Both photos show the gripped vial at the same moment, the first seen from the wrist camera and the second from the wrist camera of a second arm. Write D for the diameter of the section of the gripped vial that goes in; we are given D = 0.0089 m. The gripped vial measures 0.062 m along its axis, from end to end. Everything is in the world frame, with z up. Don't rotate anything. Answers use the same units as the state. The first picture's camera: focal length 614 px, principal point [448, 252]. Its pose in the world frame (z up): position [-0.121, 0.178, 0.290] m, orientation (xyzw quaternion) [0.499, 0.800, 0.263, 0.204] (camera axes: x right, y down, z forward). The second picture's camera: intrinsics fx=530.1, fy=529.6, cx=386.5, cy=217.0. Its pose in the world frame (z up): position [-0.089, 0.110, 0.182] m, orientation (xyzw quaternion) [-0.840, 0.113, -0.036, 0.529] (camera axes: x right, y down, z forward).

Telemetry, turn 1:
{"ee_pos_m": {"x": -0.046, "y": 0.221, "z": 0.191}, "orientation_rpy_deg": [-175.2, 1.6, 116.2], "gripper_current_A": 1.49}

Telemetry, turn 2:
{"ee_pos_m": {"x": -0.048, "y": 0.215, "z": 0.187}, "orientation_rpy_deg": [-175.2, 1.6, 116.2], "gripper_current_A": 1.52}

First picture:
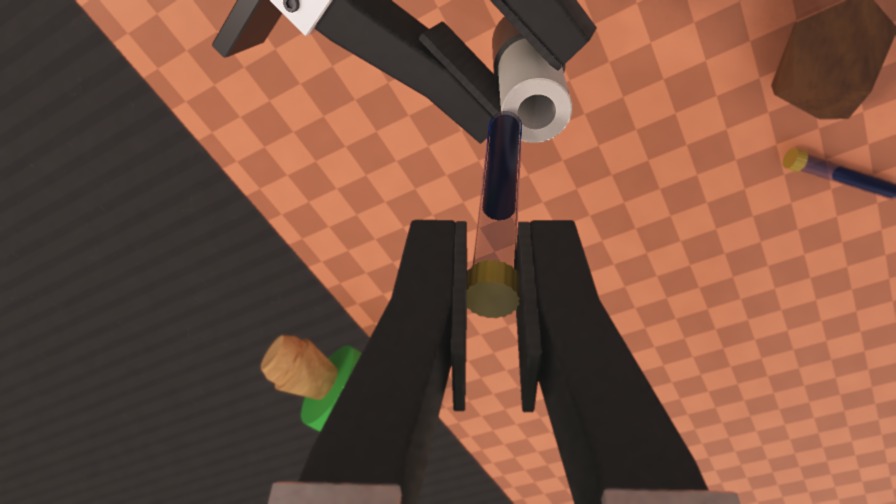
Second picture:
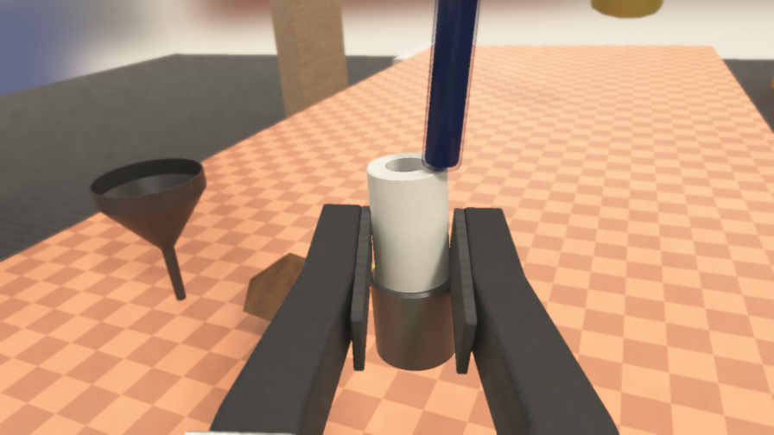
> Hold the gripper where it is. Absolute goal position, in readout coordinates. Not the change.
{"x": -0.048, "y": 0.215, "z": 0.187}

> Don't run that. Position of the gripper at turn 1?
{"x": -0.046, "y": 0.221, "z": 0.191}
